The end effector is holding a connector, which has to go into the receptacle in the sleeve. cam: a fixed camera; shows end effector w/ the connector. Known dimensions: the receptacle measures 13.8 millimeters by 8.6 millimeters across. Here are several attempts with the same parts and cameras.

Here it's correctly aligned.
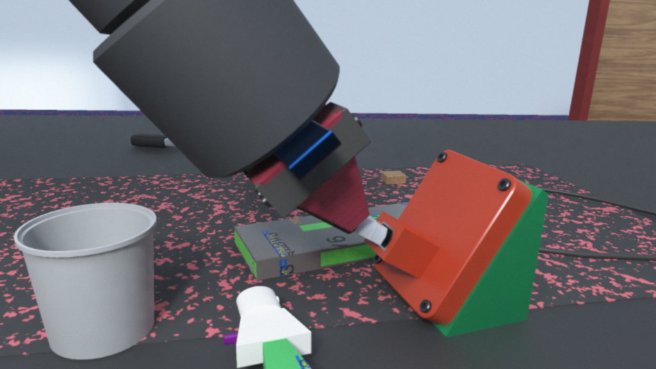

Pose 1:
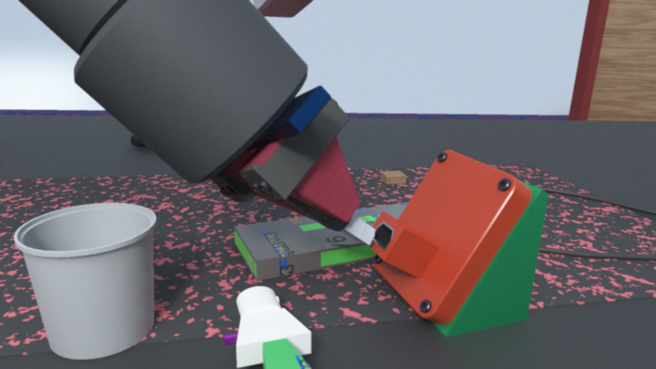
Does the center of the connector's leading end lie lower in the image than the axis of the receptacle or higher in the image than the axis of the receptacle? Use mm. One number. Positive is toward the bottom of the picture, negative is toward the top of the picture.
+4.0

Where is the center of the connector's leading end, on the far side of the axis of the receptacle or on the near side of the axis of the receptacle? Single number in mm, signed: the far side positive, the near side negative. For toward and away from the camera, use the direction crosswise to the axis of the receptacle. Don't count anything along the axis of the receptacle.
+3.8
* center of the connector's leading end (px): [366, 235]
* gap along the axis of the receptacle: 5.7 mm

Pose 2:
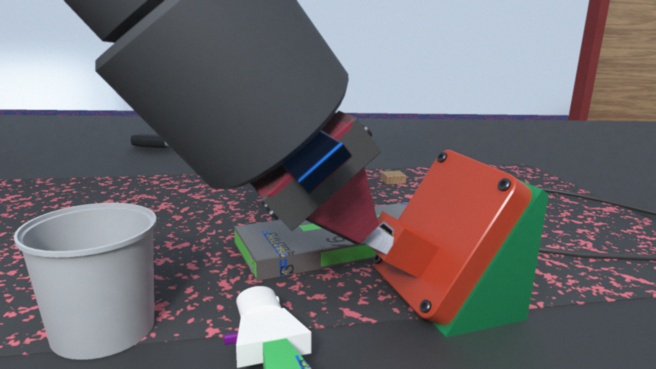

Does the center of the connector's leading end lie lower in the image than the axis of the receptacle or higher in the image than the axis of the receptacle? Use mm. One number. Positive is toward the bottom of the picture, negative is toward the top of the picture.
+2.2

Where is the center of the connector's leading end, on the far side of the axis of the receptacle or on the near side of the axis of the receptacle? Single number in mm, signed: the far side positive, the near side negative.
-4.2
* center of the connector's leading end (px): [384, 240]
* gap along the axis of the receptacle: 0.6 mm

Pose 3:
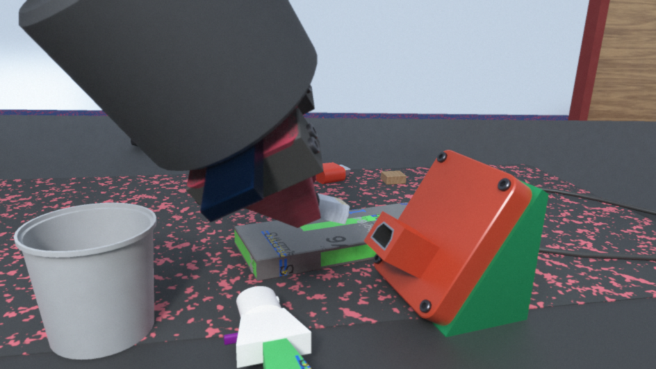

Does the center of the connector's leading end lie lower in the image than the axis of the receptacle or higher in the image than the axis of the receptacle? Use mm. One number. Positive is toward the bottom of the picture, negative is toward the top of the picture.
-1.0

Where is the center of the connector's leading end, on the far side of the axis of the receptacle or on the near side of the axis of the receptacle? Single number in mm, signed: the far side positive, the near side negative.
+1.4
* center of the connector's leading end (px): [342, 210]
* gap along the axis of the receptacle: 25.0 mm

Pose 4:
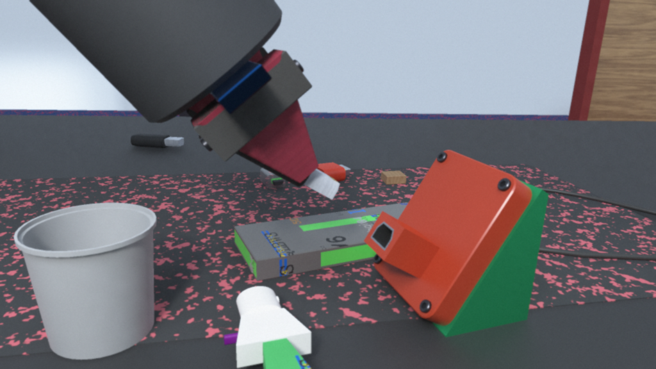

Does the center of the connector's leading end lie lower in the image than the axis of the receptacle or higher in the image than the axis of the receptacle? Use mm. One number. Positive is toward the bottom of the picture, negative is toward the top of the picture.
-7.9

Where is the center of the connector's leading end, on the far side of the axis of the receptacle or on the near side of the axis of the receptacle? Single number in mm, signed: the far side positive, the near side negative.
+13.8
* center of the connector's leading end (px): [332, 188]
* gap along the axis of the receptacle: 28.5 mm

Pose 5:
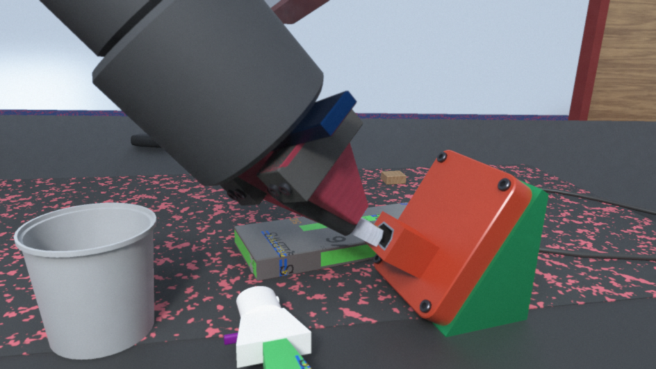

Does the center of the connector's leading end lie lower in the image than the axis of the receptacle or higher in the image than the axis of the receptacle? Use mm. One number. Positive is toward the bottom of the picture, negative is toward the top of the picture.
+1.8

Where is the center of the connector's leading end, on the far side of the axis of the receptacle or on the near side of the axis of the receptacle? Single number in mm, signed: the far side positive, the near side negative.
+5.8
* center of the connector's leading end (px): [375, 234]
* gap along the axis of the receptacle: 0.2 mm

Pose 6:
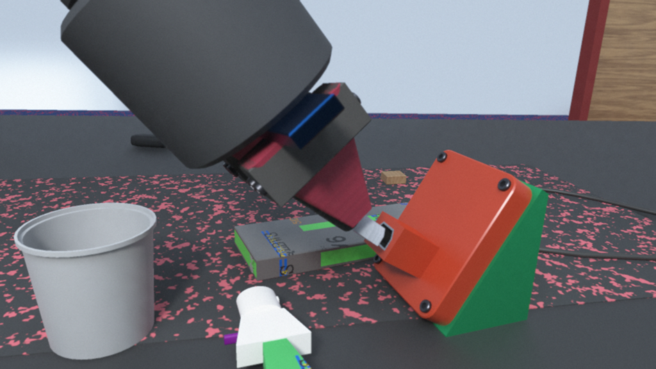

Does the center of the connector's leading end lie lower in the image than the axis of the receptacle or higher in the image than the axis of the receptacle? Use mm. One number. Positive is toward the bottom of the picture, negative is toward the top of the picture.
+1.4

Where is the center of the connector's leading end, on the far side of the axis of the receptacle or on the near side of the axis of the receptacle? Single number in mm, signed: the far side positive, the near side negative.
-12.0
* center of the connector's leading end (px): [374, 233]
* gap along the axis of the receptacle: 12.6 mm

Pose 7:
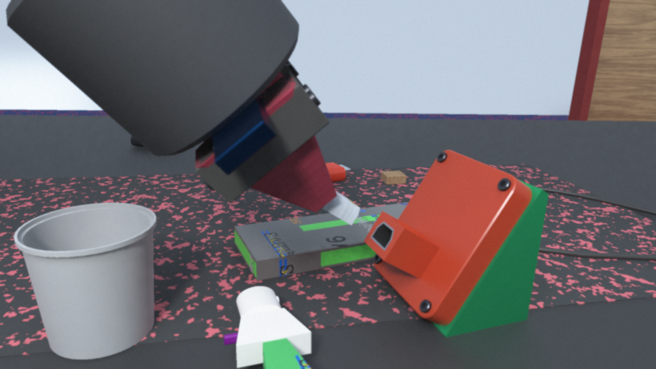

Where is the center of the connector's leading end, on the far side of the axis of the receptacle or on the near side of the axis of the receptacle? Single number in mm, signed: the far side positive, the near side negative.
-7.7
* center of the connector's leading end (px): [351, 212]
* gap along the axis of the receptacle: 25.5 mm
